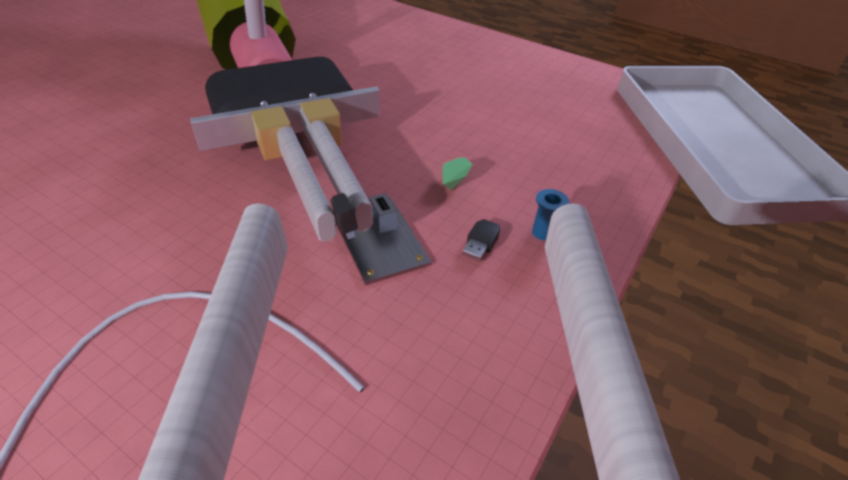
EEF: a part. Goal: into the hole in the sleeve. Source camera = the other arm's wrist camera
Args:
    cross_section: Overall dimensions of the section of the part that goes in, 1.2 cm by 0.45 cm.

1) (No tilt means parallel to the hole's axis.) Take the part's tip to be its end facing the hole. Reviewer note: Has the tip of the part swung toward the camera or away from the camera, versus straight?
The tip has swung 20° away from the camera.

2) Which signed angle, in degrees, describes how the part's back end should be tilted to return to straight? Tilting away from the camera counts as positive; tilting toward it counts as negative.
+20°

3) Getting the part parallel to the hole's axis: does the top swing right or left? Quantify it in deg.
right, 3°

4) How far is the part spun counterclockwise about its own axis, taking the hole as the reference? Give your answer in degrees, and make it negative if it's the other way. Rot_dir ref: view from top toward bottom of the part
0

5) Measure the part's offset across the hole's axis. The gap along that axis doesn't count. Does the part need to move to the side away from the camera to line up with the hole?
Yes

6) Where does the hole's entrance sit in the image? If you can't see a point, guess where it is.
[382, 203]

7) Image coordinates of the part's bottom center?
[348, 229]

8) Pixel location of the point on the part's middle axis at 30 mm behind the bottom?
[341, 205]

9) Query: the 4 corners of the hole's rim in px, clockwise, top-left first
[375, 198], [382, 196], [390, 208], [382, 210]

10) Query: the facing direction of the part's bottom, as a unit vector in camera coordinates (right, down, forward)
[-0.03, 0.43, 0.90]

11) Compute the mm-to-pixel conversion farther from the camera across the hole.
1.0

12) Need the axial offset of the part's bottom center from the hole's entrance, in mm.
2.3 mm

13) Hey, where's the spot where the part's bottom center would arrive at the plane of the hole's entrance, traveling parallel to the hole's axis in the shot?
[348, 232]

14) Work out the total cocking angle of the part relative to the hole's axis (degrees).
21°
